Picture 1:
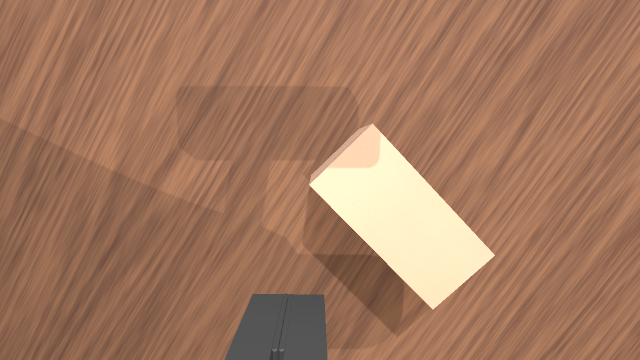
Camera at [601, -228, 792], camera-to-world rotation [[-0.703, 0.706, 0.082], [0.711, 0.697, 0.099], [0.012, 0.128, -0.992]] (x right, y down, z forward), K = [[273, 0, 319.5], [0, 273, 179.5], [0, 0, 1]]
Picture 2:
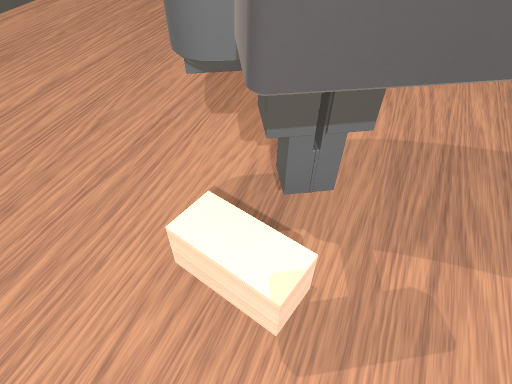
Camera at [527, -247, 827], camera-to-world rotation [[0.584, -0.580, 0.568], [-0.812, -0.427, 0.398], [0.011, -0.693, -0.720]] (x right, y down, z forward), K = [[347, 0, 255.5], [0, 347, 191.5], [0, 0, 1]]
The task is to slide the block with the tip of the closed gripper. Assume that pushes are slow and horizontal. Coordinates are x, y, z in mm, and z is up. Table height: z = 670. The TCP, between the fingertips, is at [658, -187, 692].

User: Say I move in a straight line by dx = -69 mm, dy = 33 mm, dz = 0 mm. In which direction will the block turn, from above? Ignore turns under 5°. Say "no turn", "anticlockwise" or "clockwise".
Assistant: anticlockwise

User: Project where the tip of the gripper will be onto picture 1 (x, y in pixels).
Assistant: [474, 256]

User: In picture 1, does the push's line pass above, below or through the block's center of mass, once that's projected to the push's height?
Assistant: Below it
